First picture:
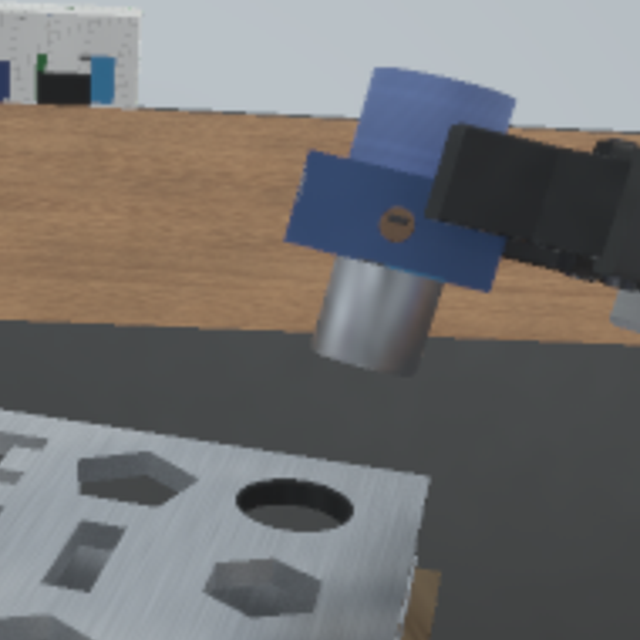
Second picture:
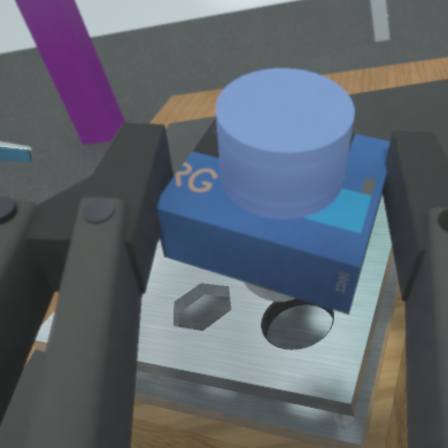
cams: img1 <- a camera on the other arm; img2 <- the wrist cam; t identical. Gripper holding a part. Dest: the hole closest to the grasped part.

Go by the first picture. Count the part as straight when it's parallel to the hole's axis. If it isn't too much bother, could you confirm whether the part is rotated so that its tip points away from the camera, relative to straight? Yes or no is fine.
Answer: No
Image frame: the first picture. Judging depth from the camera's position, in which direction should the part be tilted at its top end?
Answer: Toward the camera's position
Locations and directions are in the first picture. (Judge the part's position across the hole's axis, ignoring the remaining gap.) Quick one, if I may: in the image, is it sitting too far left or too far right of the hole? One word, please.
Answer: right
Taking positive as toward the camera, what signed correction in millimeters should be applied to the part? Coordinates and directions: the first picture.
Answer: +2.9 mm
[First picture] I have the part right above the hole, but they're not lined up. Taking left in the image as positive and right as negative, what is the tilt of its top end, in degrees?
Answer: -9.1°
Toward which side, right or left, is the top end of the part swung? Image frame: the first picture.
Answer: right
